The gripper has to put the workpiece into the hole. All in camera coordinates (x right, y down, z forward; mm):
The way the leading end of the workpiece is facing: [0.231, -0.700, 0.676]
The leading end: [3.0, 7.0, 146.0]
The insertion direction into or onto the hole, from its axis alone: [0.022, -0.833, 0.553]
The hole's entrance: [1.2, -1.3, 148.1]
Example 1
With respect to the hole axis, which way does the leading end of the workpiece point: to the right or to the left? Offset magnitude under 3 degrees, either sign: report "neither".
right

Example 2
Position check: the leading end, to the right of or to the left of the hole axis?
right

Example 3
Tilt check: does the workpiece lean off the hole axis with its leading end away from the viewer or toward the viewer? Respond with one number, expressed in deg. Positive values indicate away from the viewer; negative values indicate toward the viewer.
10

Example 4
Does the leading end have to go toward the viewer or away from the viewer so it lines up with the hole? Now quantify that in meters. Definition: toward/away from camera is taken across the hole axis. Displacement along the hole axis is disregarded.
0.0029 m toward
